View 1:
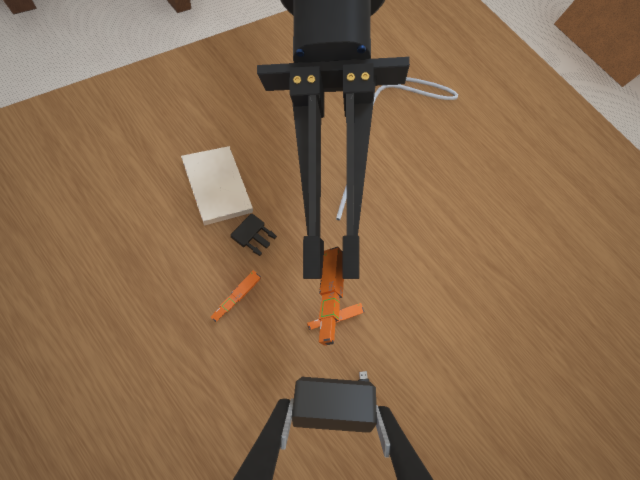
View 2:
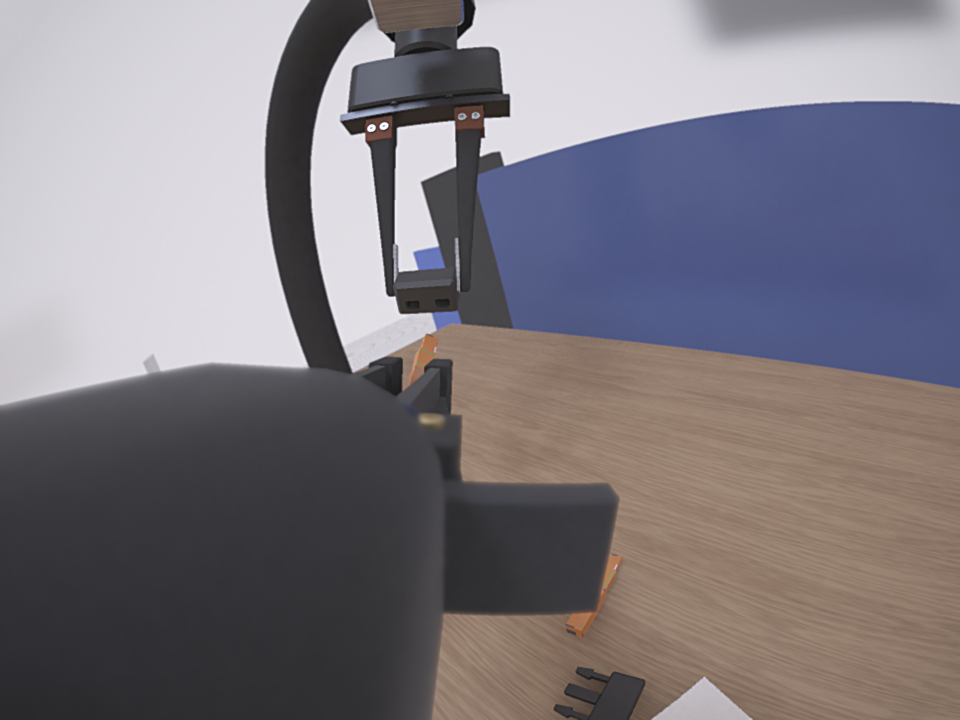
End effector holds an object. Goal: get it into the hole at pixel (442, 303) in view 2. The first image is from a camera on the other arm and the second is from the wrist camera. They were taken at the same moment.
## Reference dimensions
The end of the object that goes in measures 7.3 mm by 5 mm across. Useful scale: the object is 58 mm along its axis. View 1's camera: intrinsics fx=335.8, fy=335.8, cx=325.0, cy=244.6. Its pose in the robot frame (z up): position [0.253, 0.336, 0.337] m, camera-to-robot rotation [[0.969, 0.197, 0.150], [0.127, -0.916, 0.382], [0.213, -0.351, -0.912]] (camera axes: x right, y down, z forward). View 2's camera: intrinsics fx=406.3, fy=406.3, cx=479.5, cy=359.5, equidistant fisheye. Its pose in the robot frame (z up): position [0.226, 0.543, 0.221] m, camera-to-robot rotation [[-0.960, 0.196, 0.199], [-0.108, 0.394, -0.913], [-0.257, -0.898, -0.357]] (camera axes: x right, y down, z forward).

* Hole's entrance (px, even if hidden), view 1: (314, 385)
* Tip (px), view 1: (326, 343)
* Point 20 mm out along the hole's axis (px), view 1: (317, 342)
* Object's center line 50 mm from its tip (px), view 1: (333, 263)
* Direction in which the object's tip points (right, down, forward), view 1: [-0.09, 0.77, -0.63]
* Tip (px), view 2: (430, 339)
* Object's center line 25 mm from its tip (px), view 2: (422, 371)
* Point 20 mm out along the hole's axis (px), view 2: (438, 324)
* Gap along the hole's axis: 22.9 mm
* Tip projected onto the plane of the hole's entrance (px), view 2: (435, 314)
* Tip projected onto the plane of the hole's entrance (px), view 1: (323, 390)

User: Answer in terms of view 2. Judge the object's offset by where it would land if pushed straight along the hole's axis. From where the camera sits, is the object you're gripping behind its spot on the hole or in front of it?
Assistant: Behind

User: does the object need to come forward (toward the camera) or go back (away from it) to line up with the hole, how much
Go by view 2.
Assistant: forward, 7.7 mm

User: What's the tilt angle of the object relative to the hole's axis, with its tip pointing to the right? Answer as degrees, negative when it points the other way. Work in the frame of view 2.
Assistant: 1.5

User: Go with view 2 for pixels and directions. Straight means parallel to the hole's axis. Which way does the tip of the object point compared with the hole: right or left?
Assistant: Right

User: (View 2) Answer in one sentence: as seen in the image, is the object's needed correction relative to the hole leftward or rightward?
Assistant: Its needed correction is rightward.

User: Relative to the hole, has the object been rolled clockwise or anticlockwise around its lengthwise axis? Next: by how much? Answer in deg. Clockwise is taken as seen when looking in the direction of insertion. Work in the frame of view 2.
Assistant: Clockwise, 34.5°

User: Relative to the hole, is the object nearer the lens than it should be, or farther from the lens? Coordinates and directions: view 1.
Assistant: Farther

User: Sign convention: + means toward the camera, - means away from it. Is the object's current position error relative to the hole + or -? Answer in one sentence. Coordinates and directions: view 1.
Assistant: The error is -.

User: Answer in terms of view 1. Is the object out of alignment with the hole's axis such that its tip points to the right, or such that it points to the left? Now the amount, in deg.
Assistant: Left, 1.6°

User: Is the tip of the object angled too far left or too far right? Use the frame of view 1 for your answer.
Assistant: Too far left
